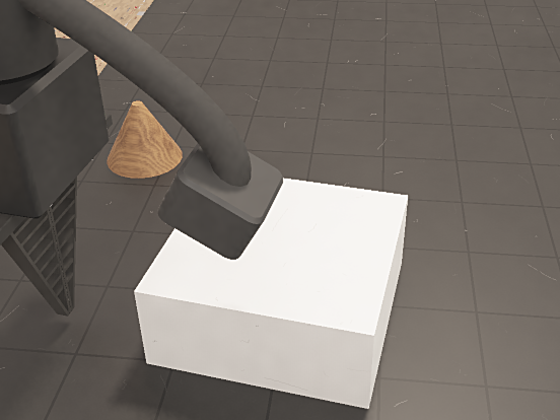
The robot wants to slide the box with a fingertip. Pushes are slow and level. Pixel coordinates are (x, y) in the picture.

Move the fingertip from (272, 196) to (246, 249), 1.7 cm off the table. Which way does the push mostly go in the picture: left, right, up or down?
down

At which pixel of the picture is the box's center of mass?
(283, 275)

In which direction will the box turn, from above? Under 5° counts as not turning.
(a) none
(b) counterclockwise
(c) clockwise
b
